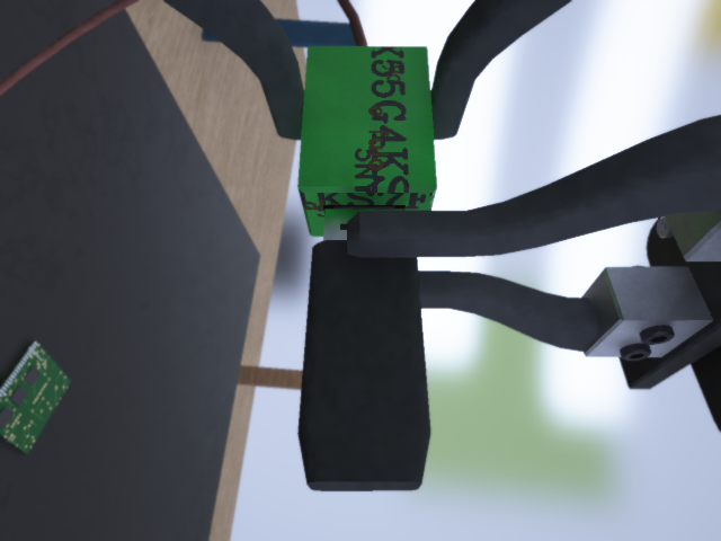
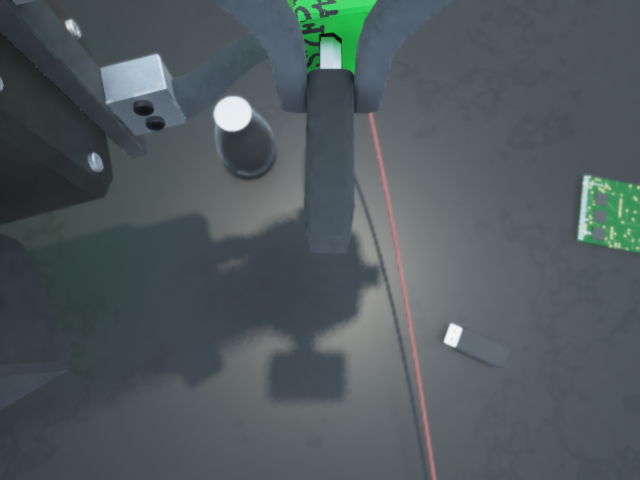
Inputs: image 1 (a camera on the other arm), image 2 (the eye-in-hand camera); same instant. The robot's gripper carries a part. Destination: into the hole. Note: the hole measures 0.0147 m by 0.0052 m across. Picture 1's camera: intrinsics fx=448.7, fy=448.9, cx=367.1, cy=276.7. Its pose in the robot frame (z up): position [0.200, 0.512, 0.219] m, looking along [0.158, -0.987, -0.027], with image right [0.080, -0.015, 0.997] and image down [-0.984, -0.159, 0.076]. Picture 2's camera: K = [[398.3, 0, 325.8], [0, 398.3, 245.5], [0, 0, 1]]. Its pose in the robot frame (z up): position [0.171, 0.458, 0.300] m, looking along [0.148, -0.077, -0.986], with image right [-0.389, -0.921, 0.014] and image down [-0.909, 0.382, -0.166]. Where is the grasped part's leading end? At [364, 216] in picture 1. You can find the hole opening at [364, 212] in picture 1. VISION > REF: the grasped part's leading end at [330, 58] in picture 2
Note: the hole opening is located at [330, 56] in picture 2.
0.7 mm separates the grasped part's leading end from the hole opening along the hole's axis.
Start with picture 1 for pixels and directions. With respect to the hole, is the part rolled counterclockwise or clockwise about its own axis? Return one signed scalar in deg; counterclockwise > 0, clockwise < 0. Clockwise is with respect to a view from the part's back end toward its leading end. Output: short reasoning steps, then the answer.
Across its leading end, its midline runs from [326, 216] to [403, 216]
Matched to the hole, that would run from [326, 216] to [403, 216]
So it's rolled about 0°
Final answer: 0

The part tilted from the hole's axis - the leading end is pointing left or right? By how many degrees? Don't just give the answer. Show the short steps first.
Leading end at [364, 216]
30 mm back along its center line: [364, 373]
If it were straight, that would be at [364, 382]
The difference has a component of 0.3 px right
At about 6.6 px/mm, that's 0.3 / 6.6 = 0.0 mm
Its back end leans asin(0.0 / 30) = 0° that way
Final answer: 0°

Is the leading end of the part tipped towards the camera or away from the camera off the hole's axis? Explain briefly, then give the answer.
If it were straight, the part would be seen about 60° from end-on
It's seen about 49° from end-on
Its back end leans 60 - 49 = 11° towards the camera, so its leading end points away from the camera
Final answer: away
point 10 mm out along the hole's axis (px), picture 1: [364, 262]
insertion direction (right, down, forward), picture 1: [0.00, -0.92, 0.38]
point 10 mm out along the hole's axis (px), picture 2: [337, 93]
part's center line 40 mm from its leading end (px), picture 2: [329, 221]
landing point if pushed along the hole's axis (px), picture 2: [330, 56]
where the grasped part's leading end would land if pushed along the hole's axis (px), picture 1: [364, 212]
